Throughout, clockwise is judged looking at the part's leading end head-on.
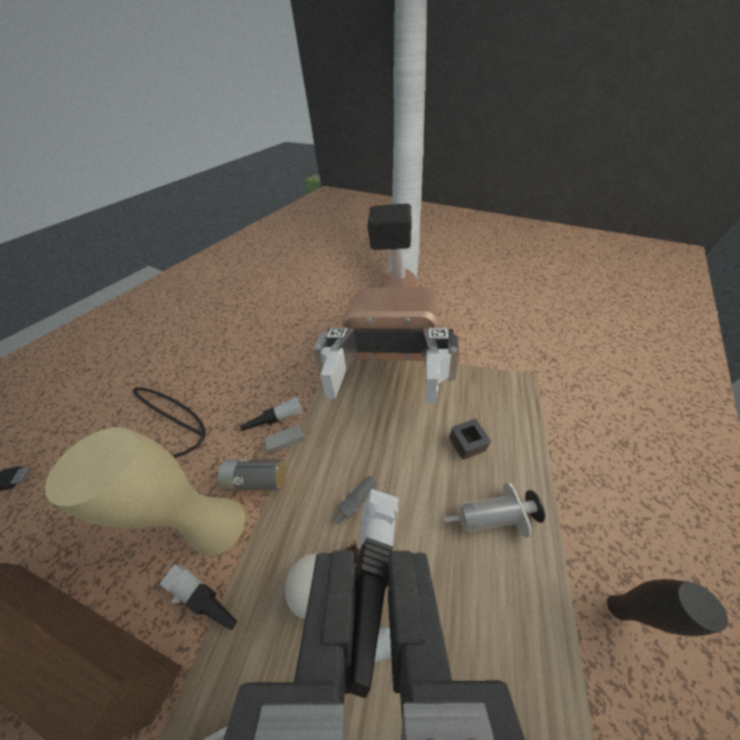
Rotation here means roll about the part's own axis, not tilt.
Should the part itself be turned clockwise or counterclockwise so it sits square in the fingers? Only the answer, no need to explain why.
clockwise

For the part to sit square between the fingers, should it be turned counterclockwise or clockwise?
clockwise
